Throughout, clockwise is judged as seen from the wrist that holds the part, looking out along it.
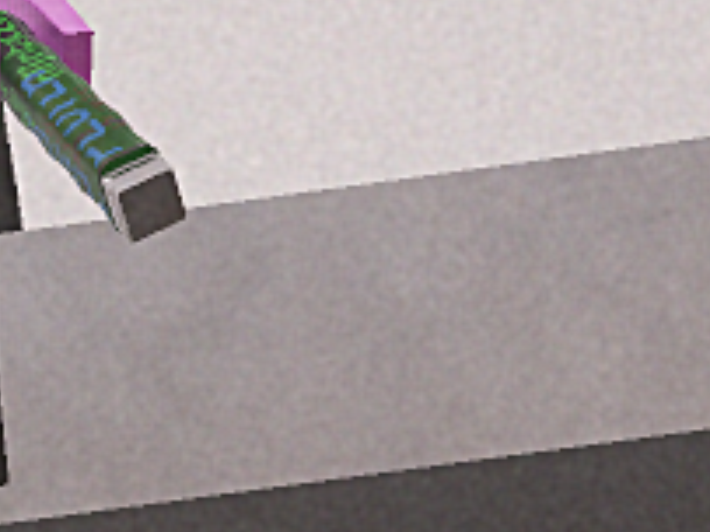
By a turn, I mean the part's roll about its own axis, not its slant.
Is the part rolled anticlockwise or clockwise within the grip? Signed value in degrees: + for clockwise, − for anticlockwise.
20
